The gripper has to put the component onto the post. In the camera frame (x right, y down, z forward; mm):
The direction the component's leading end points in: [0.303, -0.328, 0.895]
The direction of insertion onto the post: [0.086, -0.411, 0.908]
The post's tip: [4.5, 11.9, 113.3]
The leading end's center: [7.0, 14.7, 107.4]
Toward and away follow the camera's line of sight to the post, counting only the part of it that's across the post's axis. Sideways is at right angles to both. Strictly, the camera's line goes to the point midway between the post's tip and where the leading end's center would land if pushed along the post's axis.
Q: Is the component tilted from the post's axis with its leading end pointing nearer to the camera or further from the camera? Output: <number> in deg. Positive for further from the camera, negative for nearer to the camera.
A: 4
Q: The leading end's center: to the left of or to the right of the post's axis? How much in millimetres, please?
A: 3 mm right
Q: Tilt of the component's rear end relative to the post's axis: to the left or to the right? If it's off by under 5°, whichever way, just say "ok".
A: Left
